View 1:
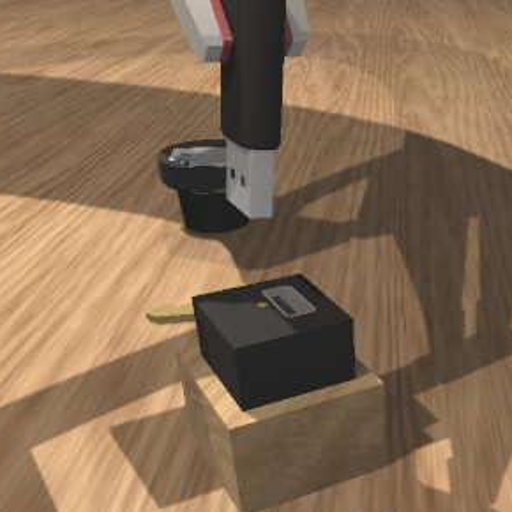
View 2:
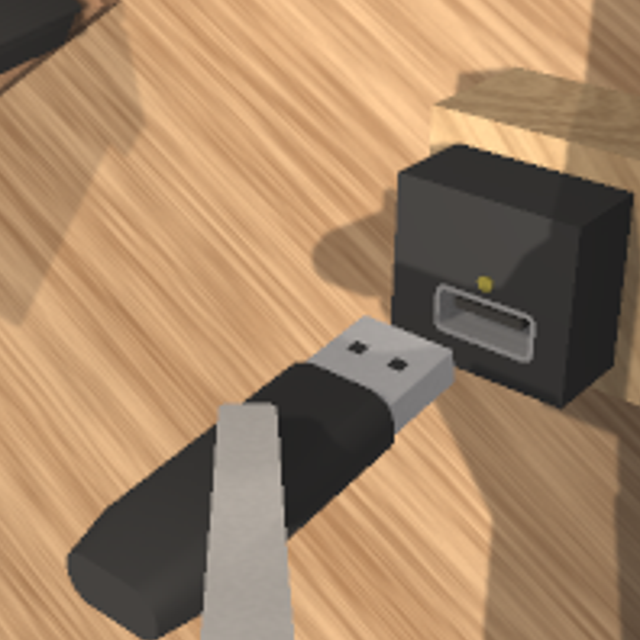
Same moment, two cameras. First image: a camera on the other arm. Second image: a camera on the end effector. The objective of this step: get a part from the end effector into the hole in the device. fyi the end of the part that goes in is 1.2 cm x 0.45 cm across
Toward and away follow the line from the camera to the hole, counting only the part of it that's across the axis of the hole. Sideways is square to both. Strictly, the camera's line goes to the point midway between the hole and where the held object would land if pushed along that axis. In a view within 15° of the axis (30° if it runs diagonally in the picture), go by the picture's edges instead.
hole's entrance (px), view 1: (288, 300)
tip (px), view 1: (248, 208)
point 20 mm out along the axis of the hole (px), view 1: (279, 202)
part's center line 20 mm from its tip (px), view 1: (251, 92)
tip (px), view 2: (409, 347)
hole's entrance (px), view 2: (483, 322)
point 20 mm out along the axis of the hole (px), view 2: (388, 387)
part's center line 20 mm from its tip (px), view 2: (294, 443)
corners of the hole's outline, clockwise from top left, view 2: (440, 287), (530, 320), (527, 358), (438, 324)
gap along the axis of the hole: 19 mm
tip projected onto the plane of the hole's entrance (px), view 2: (499, 287)
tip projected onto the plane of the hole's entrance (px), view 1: (259, 303)

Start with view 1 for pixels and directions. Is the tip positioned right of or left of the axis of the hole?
left

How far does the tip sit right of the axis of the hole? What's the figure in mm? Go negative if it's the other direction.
-6

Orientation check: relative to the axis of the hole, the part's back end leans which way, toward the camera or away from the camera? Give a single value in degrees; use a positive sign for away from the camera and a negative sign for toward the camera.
2

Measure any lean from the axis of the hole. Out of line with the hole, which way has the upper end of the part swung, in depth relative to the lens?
Away from the lens

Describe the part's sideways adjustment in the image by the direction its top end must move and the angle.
Left, 7°

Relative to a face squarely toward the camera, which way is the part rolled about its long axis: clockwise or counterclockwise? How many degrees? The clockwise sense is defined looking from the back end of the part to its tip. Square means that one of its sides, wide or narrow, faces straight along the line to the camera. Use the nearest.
21° counterclockwise
